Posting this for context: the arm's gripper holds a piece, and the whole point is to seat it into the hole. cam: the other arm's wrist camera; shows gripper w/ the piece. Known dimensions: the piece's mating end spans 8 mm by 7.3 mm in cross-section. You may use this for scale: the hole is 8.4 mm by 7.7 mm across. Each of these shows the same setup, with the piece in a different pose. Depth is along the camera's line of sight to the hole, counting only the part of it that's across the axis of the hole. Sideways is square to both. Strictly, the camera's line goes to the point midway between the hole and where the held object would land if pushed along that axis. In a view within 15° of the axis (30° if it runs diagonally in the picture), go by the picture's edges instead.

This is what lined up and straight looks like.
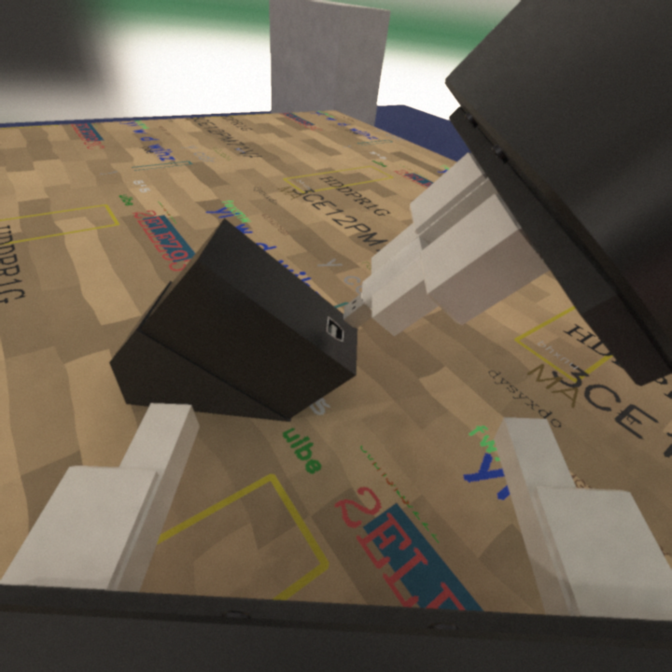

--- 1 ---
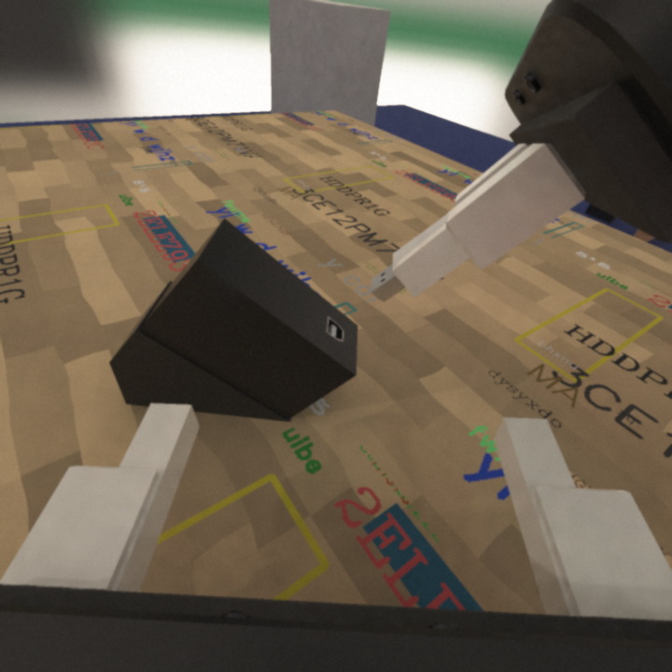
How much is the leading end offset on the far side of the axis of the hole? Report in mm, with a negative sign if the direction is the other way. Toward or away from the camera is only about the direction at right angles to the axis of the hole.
3.8
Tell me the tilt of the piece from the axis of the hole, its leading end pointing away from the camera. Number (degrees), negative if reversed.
1
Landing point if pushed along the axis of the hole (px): (336, 323)

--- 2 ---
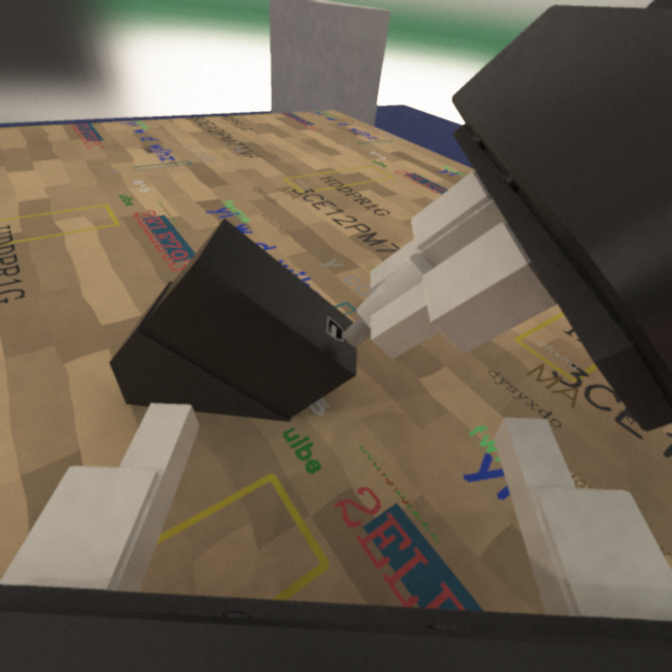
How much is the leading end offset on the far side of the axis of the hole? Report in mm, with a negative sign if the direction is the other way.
-3.6
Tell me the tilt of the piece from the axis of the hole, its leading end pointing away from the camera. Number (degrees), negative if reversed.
1
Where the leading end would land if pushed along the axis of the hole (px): (341, 346)

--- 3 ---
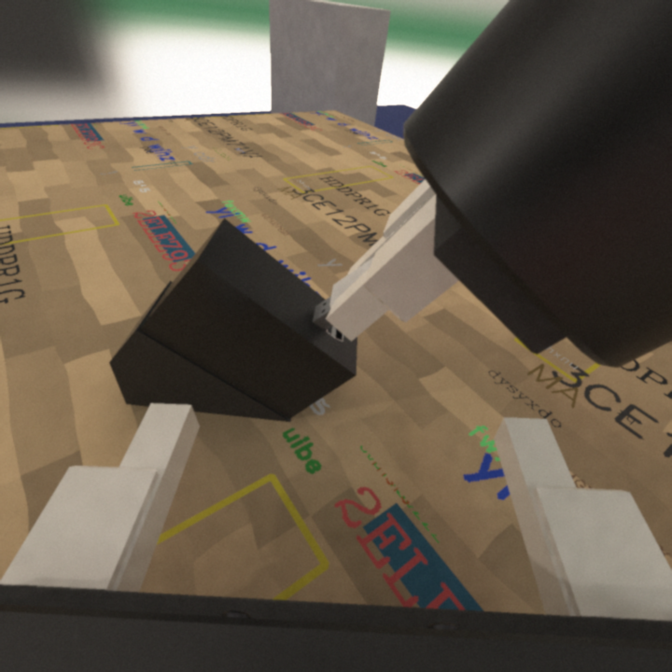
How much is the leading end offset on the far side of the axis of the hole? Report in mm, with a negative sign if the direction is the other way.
-4.9
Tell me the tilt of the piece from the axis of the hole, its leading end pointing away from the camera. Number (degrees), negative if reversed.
7
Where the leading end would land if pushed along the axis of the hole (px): (319, 320)

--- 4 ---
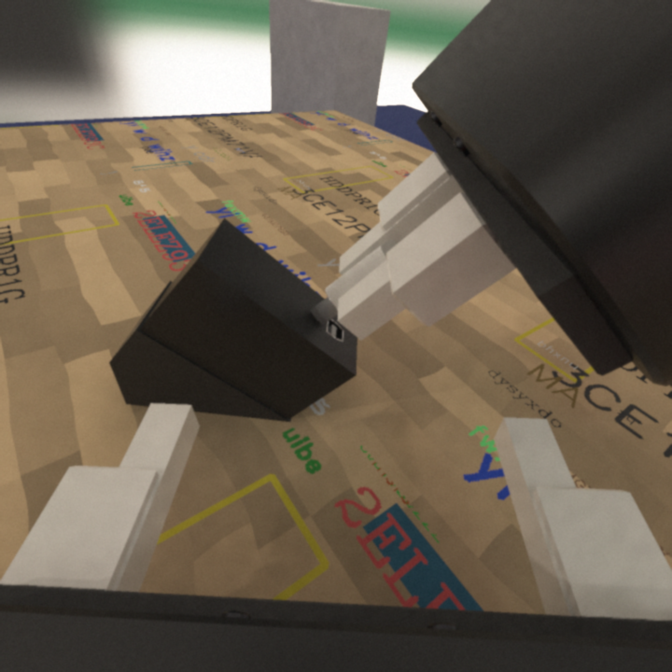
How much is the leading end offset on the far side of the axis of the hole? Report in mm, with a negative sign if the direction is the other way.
-4.2
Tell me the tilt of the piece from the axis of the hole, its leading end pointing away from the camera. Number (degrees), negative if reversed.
7
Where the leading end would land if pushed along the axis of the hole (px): (317, 316)

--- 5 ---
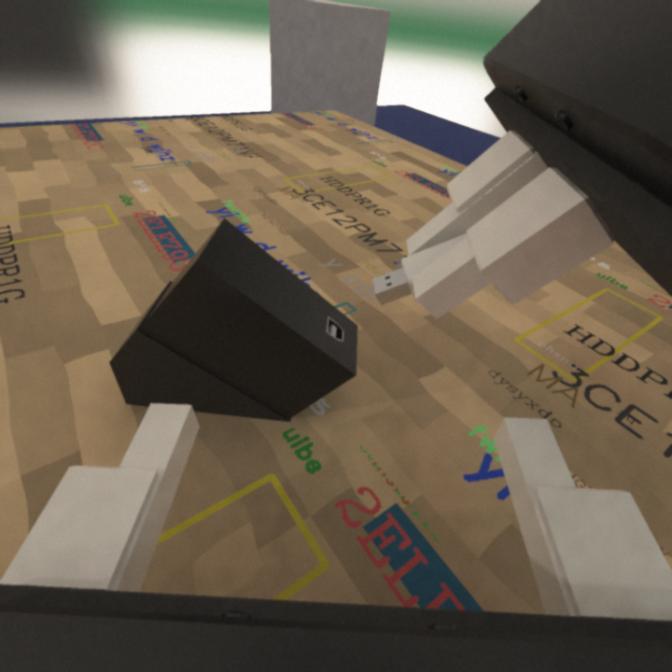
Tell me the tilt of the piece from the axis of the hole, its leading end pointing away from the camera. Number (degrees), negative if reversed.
-14
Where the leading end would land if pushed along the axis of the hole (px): (333, 327)

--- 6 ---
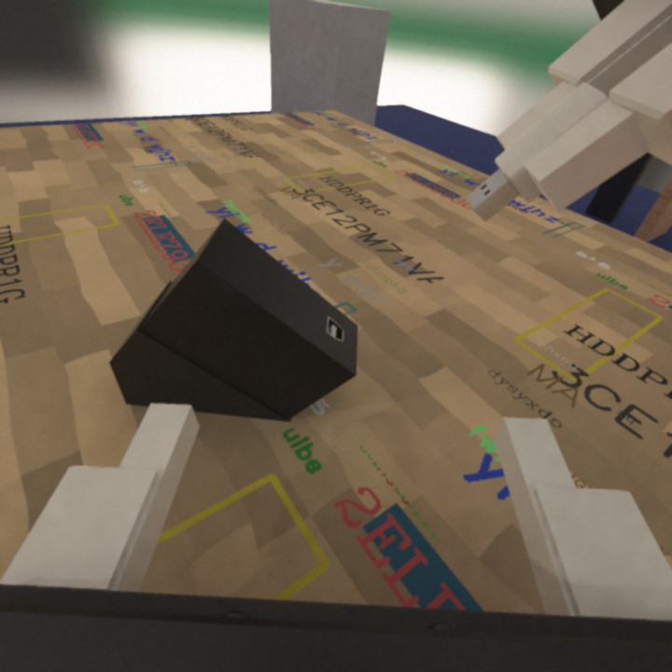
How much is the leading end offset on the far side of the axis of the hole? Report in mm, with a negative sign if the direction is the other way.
1.3
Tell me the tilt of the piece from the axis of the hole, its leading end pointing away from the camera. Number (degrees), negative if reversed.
1
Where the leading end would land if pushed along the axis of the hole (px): (332, 323)

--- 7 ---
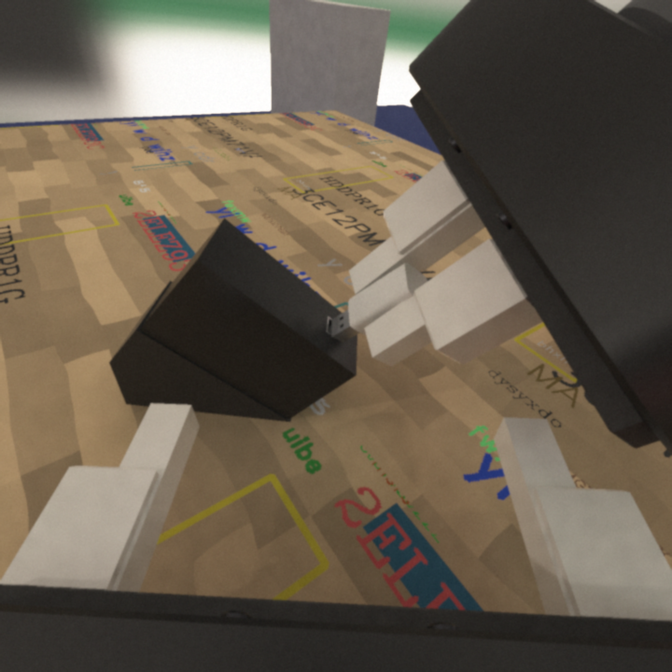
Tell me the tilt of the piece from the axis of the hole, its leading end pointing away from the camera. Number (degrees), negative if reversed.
8
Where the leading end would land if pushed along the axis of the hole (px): (336, 332)
